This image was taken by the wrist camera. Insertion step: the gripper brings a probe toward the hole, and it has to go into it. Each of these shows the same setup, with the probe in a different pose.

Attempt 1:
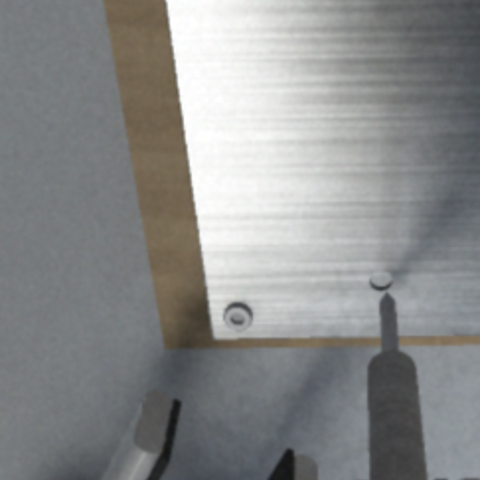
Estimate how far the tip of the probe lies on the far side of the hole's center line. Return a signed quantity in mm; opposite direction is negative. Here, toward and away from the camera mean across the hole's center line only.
1.5
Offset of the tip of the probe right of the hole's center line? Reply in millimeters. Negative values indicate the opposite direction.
1.0
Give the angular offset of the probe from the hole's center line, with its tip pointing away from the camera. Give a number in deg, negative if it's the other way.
3
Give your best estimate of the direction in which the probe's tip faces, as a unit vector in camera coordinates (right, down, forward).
[-0.04, -0.58, 0.82]
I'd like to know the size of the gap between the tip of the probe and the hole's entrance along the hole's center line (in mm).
1.6 mm

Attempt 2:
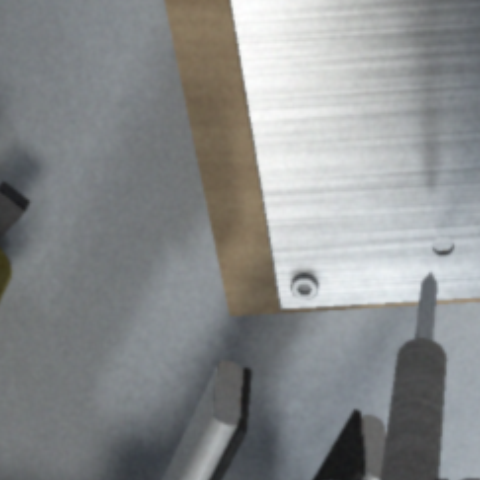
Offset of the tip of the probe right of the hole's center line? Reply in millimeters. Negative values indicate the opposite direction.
-2.7
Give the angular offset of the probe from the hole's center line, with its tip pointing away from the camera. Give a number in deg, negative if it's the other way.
5
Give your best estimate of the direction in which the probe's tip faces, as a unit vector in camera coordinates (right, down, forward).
[0.07, -0.62, 0.78]
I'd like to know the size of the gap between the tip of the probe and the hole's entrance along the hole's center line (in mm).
8.9 mm

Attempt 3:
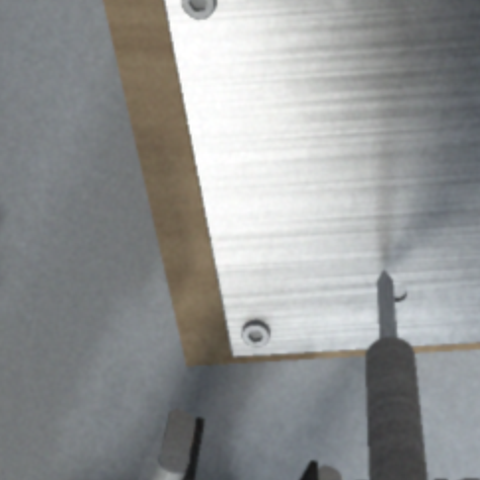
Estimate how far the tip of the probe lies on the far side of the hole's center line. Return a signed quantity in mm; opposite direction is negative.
-4.9
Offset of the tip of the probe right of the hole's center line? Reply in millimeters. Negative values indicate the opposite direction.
-2.1
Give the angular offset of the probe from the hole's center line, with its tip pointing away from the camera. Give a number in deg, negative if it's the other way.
0
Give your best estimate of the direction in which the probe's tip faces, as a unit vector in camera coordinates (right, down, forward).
[-0.04, -0.63, 0.78]
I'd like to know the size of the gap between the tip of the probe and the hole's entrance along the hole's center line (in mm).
0.8 mm

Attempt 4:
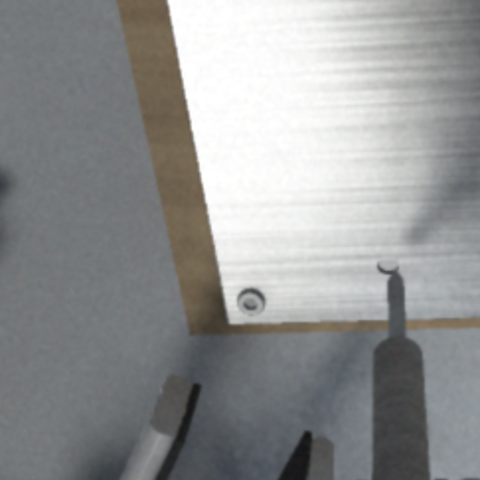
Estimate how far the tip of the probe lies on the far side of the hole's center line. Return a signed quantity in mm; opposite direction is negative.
-2.5
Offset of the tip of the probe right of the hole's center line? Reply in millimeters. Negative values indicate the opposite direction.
1.4
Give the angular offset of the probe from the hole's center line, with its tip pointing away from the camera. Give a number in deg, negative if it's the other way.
0
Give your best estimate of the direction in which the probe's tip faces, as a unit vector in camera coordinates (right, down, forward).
[-0.01, -0.63, 0.78]
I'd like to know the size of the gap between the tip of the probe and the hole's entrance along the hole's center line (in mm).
6.2 mm

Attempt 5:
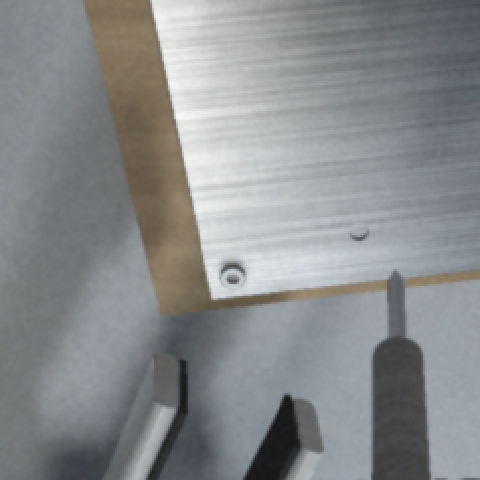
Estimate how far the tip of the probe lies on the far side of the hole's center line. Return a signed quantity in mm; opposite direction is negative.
-5.1
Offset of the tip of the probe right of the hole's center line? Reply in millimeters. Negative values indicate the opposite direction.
5.1
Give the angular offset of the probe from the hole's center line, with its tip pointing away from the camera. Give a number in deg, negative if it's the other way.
2
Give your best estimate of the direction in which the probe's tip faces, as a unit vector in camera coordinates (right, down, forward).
[-0.01, -0.63, 0.78]
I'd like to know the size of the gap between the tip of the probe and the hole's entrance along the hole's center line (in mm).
26.2 mm

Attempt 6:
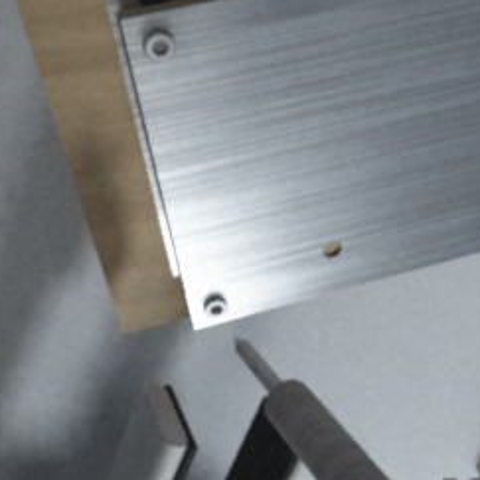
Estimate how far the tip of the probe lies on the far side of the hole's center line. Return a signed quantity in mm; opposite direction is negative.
-16.6
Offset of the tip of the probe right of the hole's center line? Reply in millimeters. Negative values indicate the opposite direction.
-24.1
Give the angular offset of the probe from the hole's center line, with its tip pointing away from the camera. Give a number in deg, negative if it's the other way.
18
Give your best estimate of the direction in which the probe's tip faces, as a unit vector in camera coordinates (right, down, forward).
[-0.42, -0.45, 0.79]
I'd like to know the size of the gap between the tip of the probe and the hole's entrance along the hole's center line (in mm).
28.8 mm

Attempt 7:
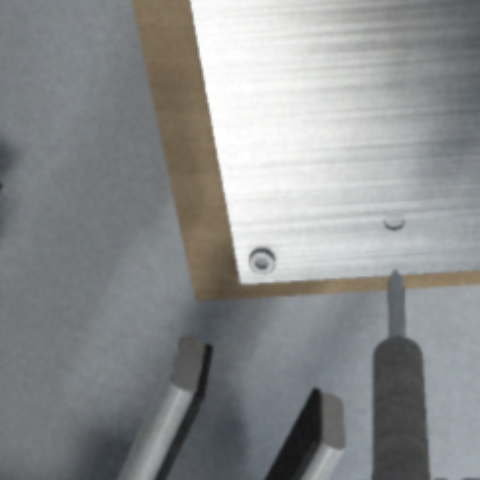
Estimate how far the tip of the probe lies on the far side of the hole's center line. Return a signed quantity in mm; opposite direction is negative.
0.0
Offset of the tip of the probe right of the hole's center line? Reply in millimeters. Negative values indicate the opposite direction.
0.0
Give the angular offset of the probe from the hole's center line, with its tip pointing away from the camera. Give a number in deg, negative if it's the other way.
0
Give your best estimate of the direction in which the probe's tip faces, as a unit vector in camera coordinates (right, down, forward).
[-0.01, -0.63, 0.78]
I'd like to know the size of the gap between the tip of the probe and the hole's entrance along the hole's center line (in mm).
19.5 mm
